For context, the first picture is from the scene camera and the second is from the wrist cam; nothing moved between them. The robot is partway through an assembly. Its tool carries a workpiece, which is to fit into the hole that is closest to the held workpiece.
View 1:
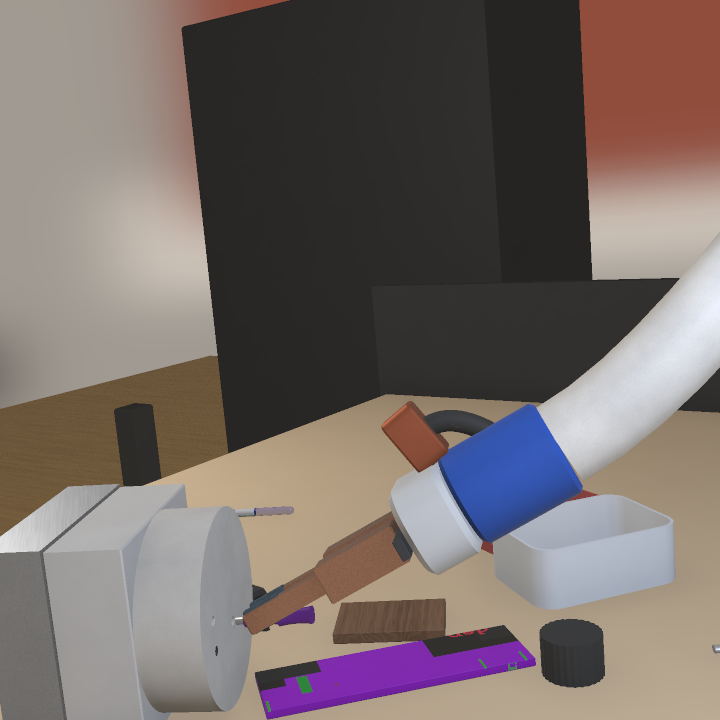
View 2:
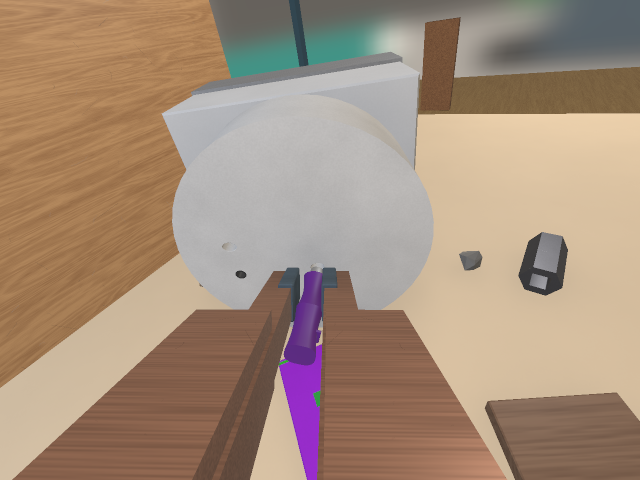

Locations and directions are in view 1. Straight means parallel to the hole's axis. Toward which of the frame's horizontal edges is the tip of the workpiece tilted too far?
Toward the bottom edge
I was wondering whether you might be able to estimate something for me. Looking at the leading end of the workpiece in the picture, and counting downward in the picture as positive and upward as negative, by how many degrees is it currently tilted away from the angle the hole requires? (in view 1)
+3°
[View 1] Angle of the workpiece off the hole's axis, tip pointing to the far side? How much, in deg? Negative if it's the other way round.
7
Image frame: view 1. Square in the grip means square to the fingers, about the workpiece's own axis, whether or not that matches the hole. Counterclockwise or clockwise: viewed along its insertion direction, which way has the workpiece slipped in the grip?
It has slipped clockwise in the grip.
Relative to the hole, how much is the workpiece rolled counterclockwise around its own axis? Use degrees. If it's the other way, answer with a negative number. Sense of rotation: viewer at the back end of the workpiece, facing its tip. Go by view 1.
-18
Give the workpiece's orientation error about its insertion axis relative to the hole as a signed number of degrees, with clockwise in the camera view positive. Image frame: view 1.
18°
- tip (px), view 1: [236, 620]
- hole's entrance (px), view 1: [233, 620]
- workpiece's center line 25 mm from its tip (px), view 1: [272, 617]
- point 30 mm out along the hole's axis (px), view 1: [277, 619]
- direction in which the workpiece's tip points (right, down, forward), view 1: [-0.96, 0.14, 0.23]
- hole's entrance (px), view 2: [317, 267]
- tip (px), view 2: [317, 270]
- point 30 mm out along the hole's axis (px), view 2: [316, 312]
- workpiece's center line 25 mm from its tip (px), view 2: [310, 304]
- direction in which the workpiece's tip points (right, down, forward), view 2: [0.12, -0.53, 0.84]
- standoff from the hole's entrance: 2.6 mm
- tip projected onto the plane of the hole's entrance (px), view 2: [317, 267]
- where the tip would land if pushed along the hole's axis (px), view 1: [232, 621]
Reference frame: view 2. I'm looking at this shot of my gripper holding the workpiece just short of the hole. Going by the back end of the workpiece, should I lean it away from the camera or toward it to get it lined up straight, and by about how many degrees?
Away from the camera, 4°
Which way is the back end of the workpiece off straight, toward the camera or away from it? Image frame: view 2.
Toward the camera, by 4°.
